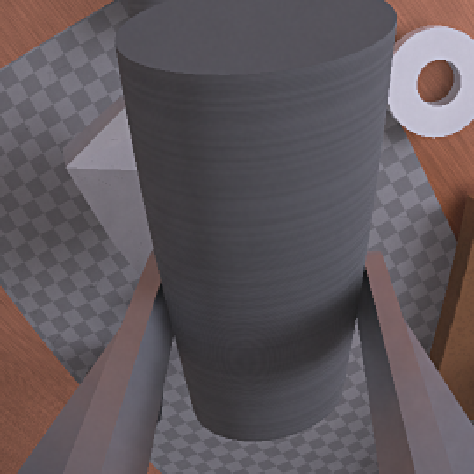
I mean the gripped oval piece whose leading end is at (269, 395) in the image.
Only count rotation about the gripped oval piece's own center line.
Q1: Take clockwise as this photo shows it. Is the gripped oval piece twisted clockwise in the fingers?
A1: no
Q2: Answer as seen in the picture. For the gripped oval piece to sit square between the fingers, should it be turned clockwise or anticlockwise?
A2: clockwise
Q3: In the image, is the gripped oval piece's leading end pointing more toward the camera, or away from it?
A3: away
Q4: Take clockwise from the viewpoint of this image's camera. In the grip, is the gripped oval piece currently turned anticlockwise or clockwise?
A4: anticlockwise
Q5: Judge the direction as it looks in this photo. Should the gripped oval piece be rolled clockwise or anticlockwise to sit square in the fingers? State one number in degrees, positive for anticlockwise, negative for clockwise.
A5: -15
